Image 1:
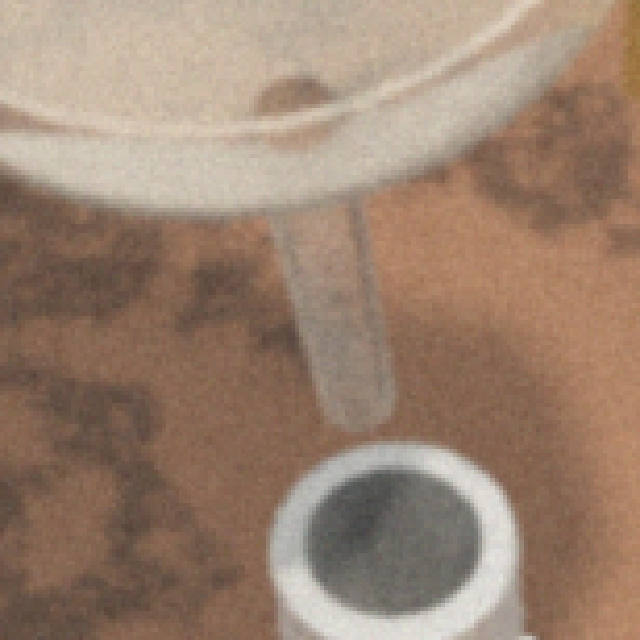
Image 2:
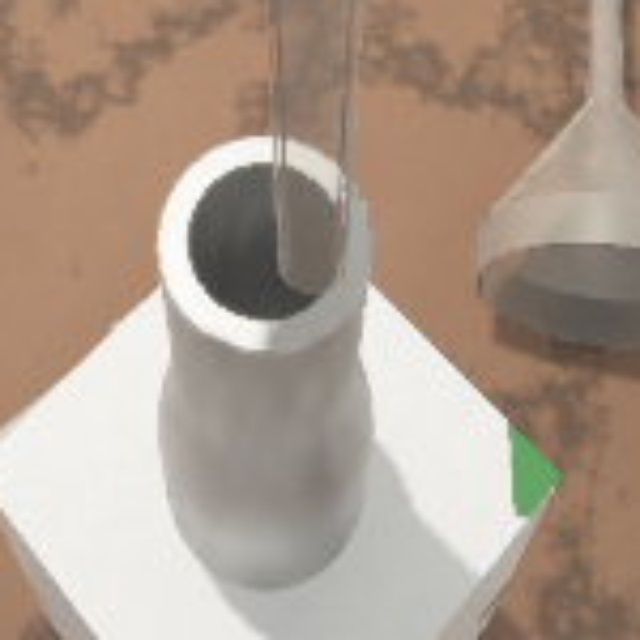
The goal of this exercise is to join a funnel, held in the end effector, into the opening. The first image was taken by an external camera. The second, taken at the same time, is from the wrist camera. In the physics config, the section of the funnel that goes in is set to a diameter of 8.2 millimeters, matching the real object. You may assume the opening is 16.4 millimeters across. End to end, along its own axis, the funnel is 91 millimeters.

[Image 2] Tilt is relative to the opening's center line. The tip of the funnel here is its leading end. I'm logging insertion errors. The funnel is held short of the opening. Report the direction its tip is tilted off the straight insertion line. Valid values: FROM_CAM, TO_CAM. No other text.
TO_CAM
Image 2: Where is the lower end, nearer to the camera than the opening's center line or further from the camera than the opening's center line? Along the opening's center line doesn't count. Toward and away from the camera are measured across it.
nearer
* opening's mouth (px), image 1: (393, 541)
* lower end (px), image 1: (358, 398)
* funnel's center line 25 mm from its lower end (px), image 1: (328, 264)
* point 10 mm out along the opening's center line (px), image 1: (387, 479)
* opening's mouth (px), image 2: (264, 238)
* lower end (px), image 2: (312, 262)
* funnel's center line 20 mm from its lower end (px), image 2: (313, 131)
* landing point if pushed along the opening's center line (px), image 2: (310, 306)
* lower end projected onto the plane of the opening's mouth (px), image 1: (366, 471)
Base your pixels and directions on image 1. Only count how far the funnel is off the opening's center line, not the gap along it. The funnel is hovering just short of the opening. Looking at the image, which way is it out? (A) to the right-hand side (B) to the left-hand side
B
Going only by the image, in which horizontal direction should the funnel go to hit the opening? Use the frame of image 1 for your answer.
Rightward
